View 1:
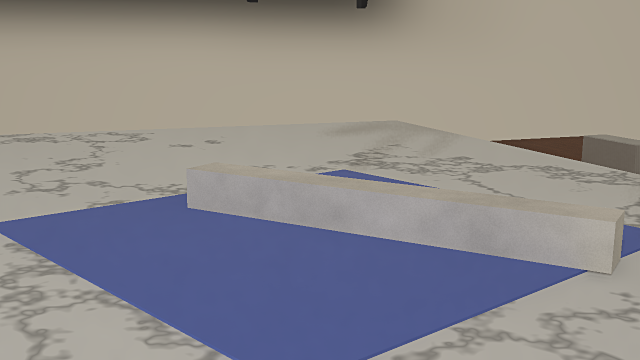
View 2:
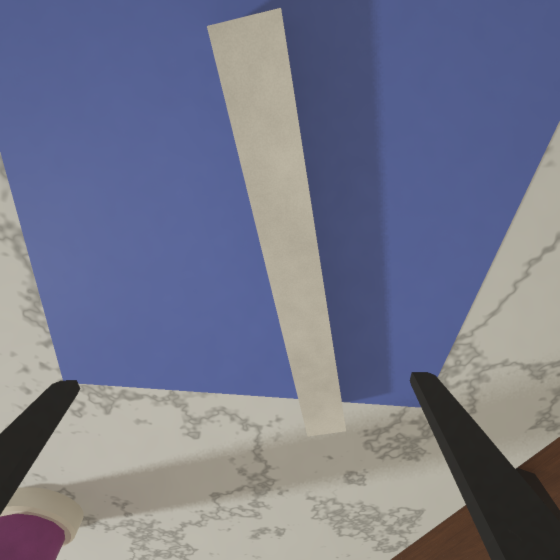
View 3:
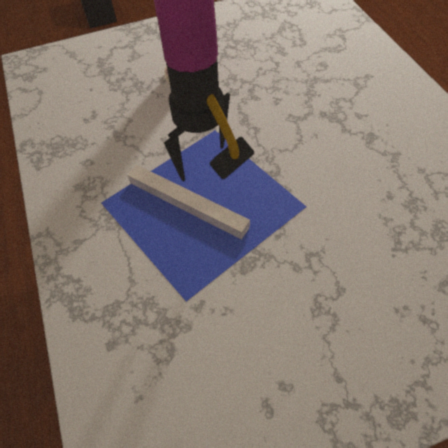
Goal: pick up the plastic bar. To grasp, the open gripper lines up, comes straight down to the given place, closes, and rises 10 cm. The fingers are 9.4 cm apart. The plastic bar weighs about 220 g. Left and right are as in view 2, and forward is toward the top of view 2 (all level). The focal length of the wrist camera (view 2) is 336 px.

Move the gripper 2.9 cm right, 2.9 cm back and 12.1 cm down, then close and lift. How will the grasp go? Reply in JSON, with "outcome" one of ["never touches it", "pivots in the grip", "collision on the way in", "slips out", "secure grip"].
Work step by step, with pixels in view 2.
Open fingertips: (234, 272) and (380, 269)
Their height above the table: 1.4 cm
Way in: clear.
The fingers overlap it by 1.3 cm from their tips.
Width at the pads: 3.2 cm
Once gripped, the pads press on it about 10° from head-on.
Weight: about 220 g
Center of mass: (297, 281), 0.9 cm horizontally from the middle of where it's gripped
The pads can hold that.
Answer: {"outcome": "secure grip"}
